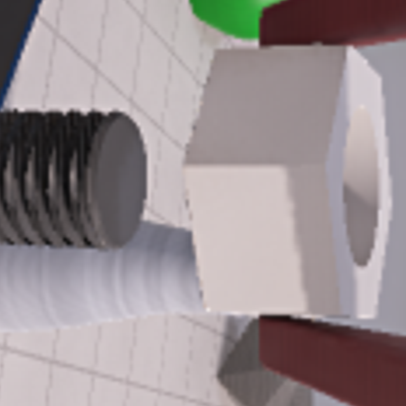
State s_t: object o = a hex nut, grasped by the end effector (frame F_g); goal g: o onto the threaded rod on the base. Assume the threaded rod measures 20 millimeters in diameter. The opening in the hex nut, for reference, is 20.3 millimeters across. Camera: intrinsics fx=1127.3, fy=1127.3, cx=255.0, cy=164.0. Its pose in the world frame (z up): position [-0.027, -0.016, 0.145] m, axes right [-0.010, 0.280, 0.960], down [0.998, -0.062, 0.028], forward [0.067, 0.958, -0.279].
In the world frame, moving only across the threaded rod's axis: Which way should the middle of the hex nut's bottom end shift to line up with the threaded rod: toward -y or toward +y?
+y
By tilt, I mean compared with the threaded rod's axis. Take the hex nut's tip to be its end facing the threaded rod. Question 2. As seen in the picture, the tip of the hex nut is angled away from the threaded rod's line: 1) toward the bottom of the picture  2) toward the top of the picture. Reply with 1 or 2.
1
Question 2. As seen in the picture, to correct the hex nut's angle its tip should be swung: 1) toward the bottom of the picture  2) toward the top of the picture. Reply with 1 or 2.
2
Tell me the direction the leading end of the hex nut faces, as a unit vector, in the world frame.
[0.04, 0.03, -1.00]
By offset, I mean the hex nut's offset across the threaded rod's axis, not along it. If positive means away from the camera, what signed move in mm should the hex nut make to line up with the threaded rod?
+6.4 mm
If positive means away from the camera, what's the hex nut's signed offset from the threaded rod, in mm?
-6.4 mm
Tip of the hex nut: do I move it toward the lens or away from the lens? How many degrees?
Toward the lens, 2°
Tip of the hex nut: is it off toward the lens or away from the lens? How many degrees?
Away from the lens, 2°
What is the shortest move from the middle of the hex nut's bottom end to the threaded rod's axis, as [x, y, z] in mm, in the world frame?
[0.3, 6.4, 0.0]
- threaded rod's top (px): (123, 180)
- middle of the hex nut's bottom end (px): (233, 187)
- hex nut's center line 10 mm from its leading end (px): (308, 187)
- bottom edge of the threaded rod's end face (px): (121, 246)
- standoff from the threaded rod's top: 0.0180 m
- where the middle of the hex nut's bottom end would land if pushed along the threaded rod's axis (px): (104, 182)
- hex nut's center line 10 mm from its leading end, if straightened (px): (309, 189)
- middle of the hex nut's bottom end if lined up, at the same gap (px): (247, 185)
